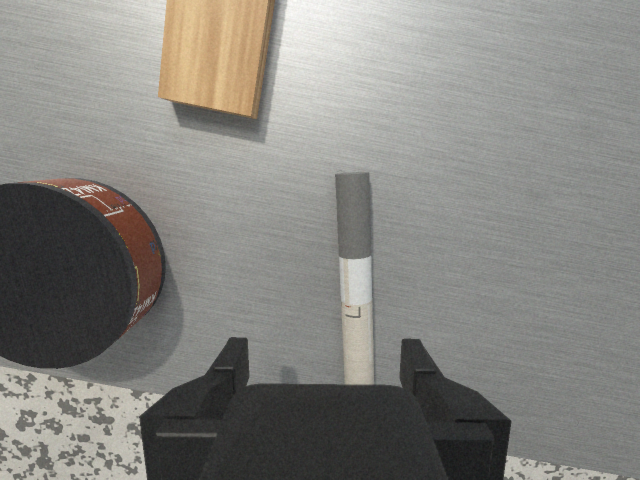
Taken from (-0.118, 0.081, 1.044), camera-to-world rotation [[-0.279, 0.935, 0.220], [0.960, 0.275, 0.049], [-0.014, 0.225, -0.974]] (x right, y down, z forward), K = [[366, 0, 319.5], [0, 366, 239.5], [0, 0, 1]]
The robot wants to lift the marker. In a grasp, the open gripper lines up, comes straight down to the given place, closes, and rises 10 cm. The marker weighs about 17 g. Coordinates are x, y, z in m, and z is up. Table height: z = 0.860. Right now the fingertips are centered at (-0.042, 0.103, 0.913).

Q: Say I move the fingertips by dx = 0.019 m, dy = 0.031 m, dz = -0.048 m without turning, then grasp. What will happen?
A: It's held firmly, and lifts cleanly.

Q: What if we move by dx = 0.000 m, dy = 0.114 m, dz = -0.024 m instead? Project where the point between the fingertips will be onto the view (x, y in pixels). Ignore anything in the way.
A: (554, 393)

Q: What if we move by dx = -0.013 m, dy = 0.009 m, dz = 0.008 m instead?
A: (357, 347)

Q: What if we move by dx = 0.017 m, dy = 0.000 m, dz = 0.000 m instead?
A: (312, 395)

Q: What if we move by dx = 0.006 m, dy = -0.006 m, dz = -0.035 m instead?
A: (309, 327)
